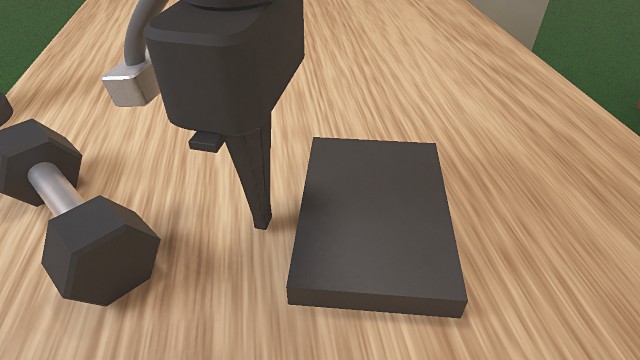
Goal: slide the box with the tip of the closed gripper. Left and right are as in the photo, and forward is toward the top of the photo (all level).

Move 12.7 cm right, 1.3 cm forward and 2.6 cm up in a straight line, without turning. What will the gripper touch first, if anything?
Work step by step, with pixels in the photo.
Path of the gripper's tip: (263, 222) to (412, 189)
Height above the table: 0.6 cm to 3.2 cm
After 2.7 cm, a finger hits the box at (301, 200).
Answer: The box
